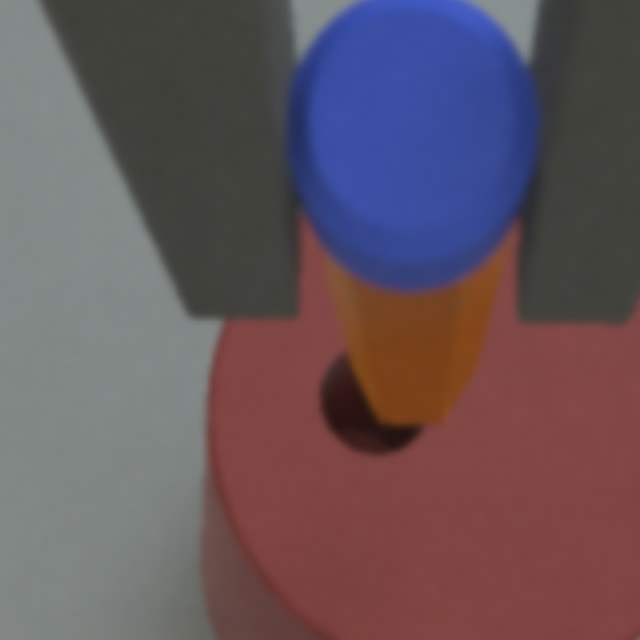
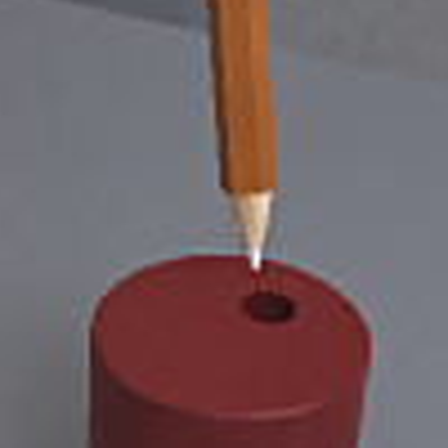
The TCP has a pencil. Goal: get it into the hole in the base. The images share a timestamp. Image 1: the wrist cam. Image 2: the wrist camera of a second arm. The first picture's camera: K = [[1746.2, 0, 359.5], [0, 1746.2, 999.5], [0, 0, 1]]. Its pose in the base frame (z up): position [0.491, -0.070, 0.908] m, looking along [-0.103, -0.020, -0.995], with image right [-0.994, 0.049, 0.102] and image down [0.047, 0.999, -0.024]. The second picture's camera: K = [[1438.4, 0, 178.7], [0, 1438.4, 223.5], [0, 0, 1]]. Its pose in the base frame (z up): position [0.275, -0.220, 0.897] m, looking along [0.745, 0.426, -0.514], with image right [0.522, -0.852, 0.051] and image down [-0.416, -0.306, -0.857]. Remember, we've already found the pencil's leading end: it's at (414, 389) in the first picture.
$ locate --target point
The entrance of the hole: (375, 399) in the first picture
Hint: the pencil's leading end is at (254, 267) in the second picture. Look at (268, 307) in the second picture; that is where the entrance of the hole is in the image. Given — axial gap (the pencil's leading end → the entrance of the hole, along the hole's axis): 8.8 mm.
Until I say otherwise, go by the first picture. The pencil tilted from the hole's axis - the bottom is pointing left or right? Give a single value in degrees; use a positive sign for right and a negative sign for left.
3
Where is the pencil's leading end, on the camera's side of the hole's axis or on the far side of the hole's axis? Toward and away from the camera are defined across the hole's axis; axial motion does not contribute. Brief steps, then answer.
The first picture: bottom at (414, 389), hole at (375, 399)
The second picture: bottom at (254, 267), hole at (268, 307)
Let g be the gap along the axis, d the offset away from the first picture's camera, and s the offset to the right in the first picture
s ≈ 3.0 mm
In the first picture it looks 1.8 mm out along the axis: 0.36 g + 0.93 d - 0.02 s = 1.8
In the second picture it looks 6.7 mm out along the axis: 0.83 g - 0.4 d - 0.39 s = 6.7
Solving: g = 8.8 mm, d = -1.4 mm
Final answer: camera's side
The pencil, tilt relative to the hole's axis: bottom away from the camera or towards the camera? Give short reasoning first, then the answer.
If it were straight, the pencil would be seen about 22° from end-on
It's seen about 6° from end-on
Its back end leans 22 - 6 = 16° towards the camera, so its bottom points away from the camera
Final answer: away
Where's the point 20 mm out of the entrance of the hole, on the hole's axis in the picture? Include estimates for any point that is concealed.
(403, 307)
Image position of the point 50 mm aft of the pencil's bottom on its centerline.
(413, 287)
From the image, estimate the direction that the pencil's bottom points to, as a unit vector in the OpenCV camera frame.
[0.03, -0.22, 0.97]
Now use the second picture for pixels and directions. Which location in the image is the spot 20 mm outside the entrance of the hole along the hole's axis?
(277, 212)
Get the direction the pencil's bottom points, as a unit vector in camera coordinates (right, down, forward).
[0.08, 0.95, 0.29]
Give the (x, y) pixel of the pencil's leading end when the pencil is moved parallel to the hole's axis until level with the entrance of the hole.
(250, 308)
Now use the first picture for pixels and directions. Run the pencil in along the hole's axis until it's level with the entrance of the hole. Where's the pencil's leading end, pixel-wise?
(401, 424)
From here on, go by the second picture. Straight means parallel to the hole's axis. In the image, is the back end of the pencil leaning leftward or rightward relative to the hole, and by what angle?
Leftward, 9°
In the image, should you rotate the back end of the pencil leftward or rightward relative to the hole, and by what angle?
Rightward, 9°
